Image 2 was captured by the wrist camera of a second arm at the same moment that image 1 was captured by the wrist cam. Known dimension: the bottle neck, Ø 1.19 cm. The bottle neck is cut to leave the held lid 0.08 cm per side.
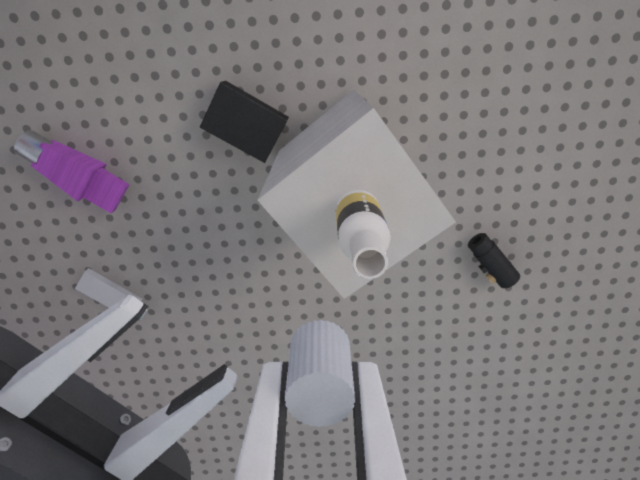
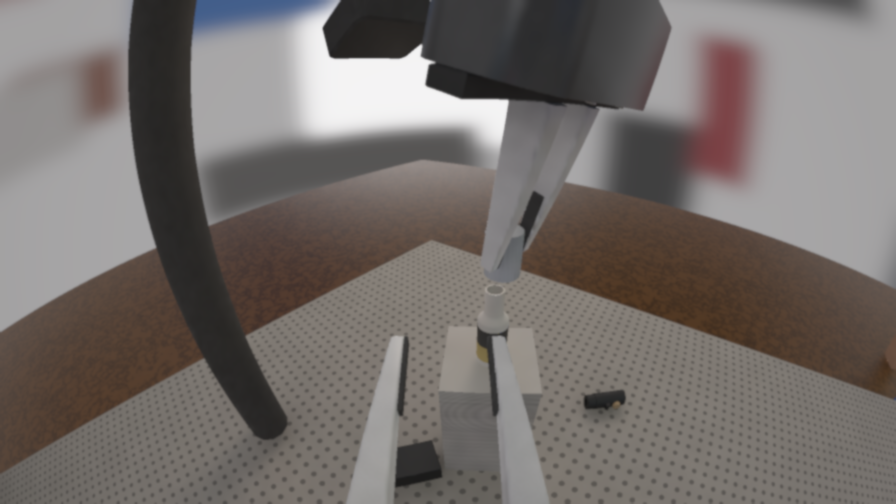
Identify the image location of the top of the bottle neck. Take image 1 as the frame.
(370, 263)
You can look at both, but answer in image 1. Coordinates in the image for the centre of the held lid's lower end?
(319, 345)
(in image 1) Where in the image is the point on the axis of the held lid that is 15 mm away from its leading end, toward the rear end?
(319, 379)
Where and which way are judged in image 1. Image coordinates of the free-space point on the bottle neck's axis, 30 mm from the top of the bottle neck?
(381, 309)
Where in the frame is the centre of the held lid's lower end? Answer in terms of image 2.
(501, 272)
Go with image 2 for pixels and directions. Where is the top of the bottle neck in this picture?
(495, 289)
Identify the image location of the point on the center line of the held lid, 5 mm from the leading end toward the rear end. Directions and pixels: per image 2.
(502, 263)
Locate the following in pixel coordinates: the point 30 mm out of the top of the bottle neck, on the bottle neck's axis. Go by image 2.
(497, 242)
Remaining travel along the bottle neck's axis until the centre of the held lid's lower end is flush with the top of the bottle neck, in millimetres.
25 mm
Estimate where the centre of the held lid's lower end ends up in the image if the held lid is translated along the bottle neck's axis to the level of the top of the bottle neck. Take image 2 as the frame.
(499, 313)
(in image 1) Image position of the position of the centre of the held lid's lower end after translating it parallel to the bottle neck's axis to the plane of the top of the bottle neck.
(319, 303)
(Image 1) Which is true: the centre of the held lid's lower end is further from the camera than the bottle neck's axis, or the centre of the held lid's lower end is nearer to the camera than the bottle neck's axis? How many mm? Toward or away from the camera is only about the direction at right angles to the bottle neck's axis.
13 mm further
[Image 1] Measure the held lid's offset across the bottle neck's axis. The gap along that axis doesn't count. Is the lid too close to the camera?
No.
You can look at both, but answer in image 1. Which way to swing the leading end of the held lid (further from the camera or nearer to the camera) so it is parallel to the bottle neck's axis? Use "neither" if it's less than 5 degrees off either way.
neither
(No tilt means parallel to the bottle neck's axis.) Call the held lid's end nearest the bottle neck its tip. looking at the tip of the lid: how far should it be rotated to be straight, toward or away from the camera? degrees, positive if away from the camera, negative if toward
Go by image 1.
+2°
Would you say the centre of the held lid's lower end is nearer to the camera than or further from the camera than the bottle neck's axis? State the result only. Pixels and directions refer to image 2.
nearer
